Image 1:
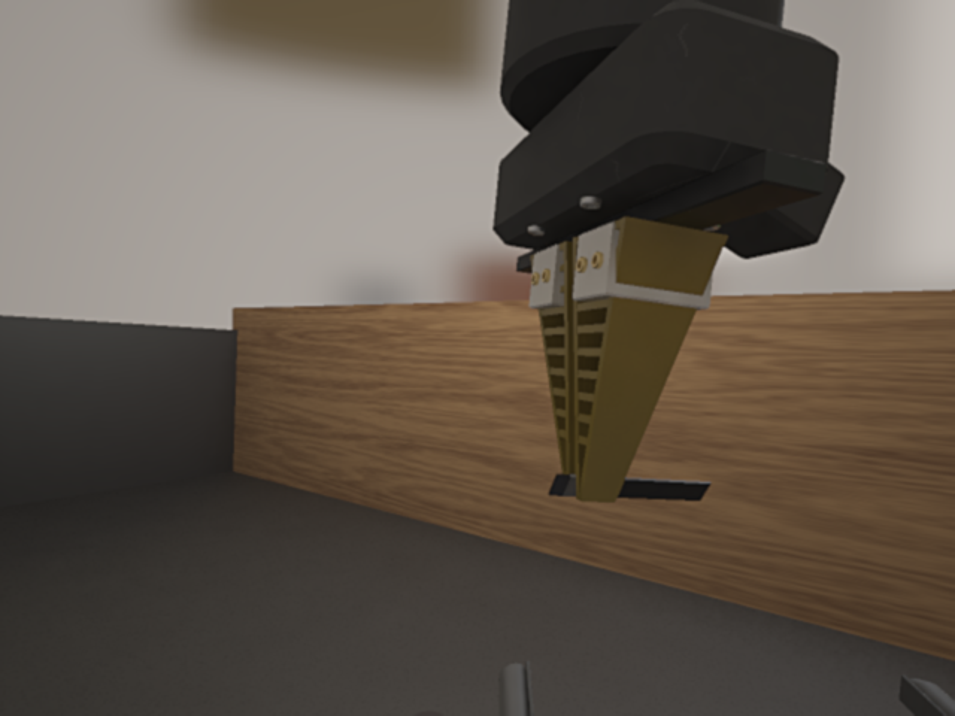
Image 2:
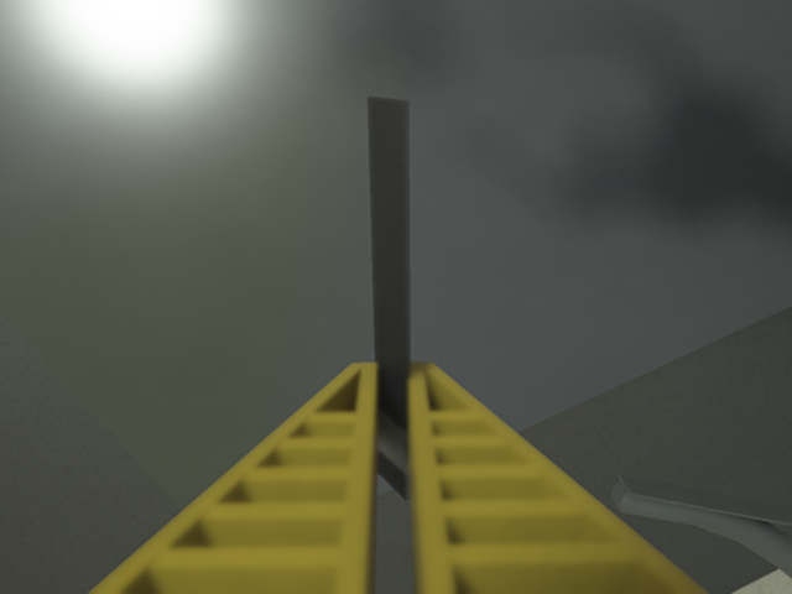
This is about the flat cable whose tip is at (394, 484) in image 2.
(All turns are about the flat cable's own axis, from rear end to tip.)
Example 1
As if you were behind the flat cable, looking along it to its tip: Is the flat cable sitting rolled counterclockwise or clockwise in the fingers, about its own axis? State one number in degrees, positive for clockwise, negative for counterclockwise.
-32

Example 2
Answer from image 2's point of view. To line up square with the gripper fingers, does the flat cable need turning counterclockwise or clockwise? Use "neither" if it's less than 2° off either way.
Clockwise

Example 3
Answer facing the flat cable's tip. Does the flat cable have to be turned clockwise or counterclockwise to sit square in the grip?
Counterclockwise

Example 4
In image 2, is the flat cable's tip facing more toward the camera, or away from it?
Away
